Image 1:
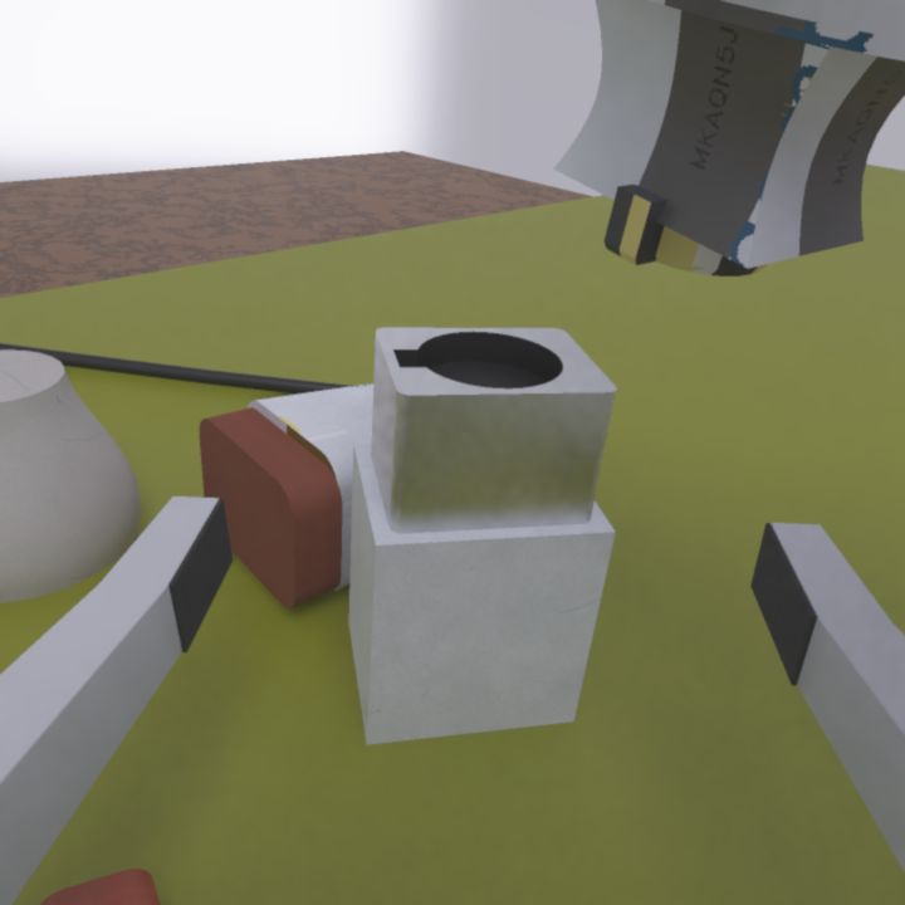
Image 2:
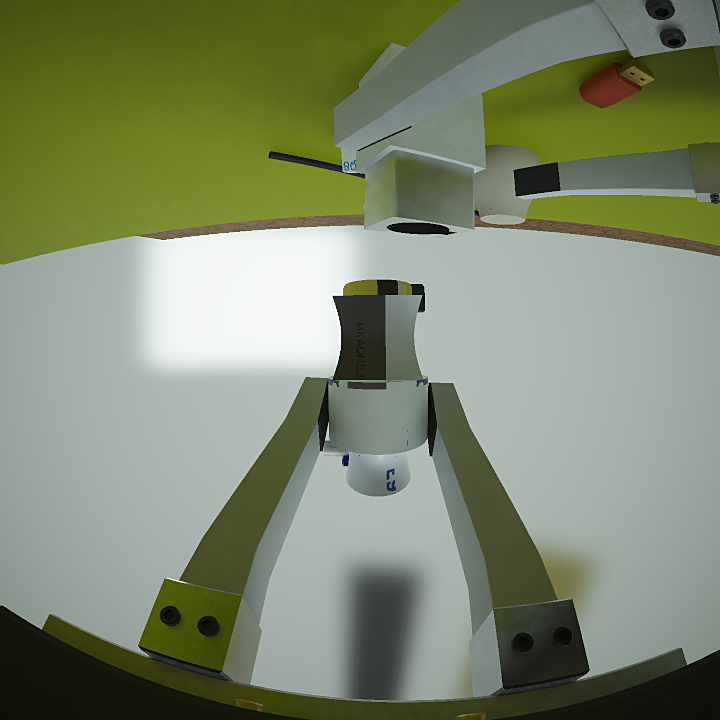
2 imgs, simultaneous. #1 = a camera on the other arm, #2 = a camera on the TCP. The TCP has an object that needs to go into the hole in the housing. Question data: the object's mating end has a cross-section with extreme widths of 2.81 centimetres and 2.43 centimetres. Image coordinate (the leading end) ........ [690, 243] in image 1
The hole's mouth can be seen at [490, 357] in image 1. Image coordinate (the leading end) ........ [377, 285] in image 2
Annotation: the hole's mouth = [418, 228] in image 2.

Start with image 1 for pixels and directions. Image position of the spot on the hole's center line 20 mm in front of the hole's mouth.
[502, 246]

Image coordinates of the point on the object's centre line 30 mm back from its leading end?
[760, 25]

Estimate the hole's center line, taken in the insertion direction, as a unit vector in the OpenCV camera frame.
[-0.08, 0.87, 0.48]

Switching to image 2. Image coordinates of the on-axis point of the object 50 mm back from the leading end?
[378, 429]

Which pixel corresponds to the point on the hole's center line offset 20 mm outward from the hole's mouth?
[416, 276]

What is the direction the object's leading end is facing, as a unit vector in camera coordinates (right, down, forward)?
[-0.01, -1.00, 0.01]

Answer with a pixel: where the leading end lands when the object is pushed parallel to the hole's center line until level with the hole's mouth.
[379, 213]

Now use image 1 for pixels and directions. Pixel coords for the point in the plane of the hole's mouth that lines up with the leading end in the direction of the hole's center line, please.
[655, 395]

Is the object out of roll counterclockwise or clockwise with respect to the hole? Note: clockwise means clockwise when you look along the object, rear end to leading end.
counterclockwise

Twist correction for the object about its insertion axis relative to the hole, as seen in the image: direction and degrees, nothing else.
clockwise 24.3°

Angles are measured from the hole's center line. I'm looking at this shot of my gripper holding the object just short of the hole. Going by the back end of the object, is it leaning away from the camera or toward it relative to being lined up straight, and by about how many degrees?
Toward the camera, 7.2°

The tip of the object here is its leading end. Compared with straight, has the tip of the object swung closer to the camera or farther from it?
farther

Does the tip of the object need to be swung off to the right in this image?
Yes.

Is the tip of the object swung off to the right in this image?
No.

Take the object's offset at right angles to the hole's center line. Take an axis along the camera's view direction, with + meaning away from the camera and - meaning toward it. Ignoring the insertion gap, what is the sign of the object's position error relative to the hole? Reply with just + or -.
-

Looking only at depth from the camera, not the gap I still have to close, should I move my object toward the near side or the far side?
Toward the far side.

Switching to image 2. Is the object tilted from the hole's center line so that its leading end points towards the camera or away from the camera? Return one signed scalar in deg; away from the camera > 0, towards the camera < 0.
7.8
